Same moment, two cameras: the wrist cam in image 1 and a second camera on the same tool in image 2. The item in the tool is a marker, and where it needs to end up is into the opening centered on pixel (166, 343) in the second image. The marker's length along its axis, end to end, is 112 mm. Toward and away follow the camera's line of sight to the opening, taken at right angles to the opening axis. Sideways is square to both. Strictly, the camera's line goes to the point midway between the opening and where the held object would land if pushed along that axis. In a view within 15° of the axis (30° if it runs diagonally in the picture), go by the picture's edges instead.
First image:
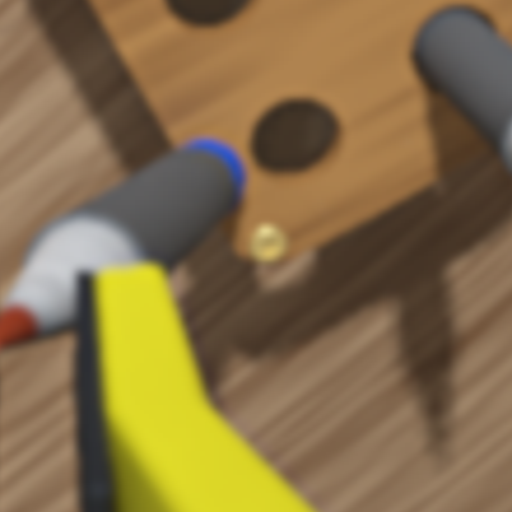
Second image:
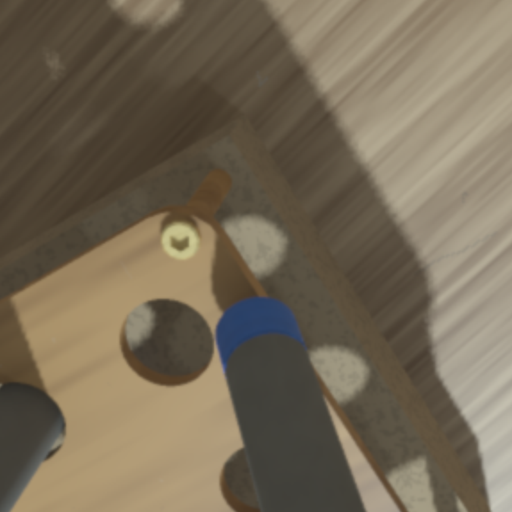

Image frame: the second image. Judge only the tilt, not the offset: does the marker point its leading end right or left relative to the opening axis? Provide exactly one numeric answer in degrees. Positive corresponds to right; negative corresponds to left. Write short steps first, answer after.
Leading end at (254, 327)
30 mm back along its center line: (292, 446)
If it were straight, that would be at (226, 404)
The difference has a component of 78.7 px right
At about 7.1 px/mm, that's 78.7 / 7.1 = 11.1 mm
Its tail end leans asin(11.1 / 30) = 22° that way, so its leading end points left
Final answer: -22
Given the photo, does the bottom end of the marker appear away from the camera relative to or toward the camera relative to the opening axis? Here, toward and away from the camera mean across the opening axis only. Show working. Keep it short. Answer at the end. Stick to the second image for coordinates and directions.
The second image: leading end at (254, 327), opening at (166, 343)
The first image: leading end at (205, 179), opening at (296, 141)
Let g be the gap along the axis, d the offset away from the second image's camera, and s the offset to the right in the second image
s ≈ 12.0 mm
In the second image it looks -8.8 mm out along the axis: 0.42 g + 0.91 d - 0.06 s = -8.8
In the first image it looks -1.6 mm out along the axis: 0.41 g - 0.51 d - 0.75 s = -1.6
Solving: g = 4.4 mm, d = -10.9 mm
Final answer: Toward
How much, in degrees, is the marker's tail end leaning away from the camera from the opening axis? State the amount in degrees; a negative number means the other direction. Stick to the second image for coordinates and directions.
6
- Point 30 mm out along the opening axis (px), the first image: (335, 213)
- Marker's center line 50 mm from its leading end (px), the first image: (143, 228)
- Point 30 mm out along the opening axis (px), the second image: (125, 419)
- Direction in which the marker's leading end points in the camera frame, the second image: [-0.27, -0.57, 0.77]
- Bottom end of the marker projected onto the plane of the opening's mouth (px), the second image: (258, 318)
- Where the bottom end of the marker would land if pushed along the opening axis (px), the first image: (202, 169)
